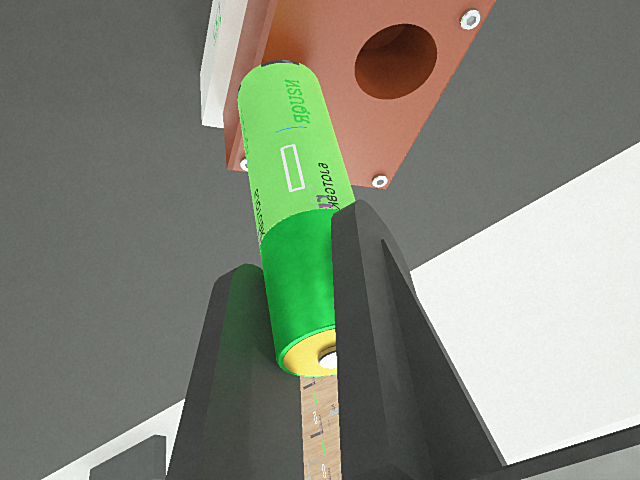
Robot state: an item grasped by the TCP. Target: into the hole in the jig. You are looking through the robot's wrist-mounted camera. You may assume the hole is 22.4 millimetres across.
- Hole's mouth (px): [395, 64]
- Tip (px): [279, 95]
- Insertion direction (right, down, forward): [-0.16, -0.77, 0.61]
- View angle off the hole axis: 37 deg
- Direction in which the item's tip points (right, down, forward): [-0.19, -0.79, 0.58]
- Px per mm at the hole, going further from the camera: 3.2
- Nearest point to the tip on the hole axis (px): [402, 79]
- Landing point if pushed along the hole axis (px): [275, 79]
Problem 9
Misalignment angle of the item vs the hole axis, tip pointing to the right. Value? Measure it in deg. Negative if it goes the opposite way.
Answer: -1
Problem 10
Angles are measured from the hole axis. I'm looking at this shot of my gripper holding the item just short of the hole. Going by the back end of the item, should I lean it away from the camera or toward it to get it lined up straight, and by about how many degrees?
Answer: Toward the camera, 3°
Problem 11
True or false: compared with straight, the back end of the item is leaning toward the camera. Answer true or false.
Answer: false
